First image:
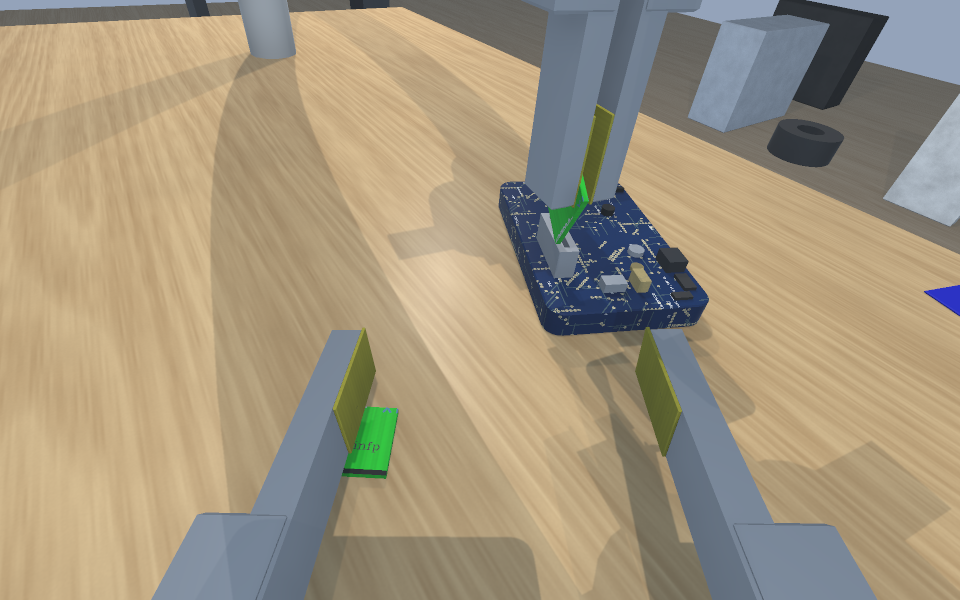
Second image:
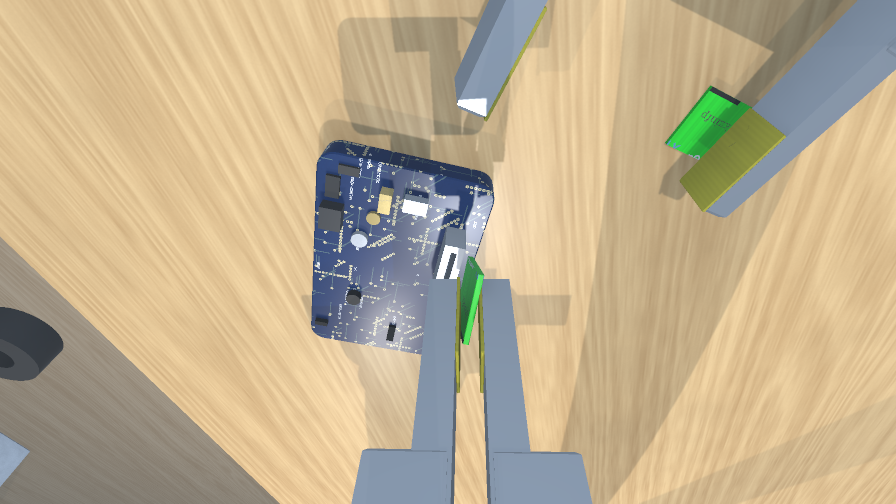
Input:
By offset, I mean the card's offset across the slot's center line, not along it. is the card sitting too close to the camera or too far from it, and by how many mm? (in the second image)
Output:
too close to the camera, 3.5 mm

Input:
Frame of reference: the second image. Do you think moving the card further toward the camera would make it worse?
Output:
Yes

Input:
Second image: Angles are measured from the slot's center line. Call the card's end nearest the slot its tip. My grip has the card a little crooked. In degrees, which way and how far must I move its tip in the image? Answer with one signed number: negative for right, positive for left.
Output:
-5°

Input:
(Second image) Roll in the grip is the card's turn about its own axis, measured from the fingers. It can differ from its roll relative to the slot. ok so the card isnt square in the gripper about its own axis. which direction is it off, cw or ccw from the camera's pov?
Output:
cw

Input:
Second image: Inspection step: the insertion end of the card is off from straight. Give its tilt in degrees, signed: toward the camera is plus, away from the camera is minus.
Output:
-28°

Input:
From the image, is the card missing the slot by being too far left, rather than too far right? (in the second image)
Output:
No
